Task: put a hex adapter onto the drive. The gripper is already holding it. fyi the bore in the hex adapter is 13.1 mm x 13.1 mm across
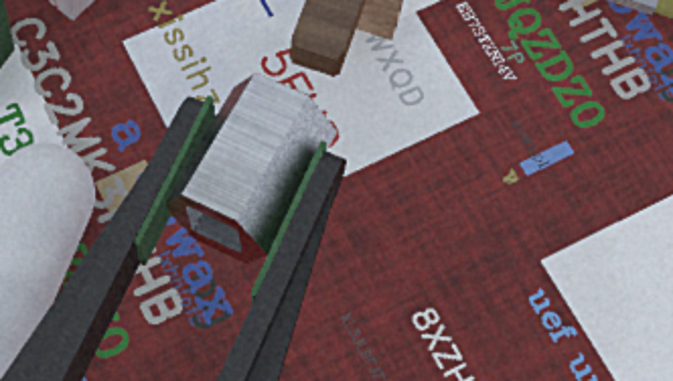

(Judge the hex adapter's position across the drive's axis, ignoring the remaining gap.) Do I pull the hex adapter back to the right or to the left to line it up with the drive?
right

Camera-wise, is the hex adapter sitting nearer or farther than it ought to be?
farther

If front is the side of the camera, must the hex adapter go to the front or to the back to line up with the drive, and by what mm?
To the front, 4.2 mm.

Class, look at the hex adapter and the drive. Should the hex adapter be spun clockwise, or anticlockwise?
clockwise

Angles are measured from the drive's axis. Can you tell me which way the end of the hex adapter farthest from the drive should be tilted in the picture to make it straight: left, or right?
Right
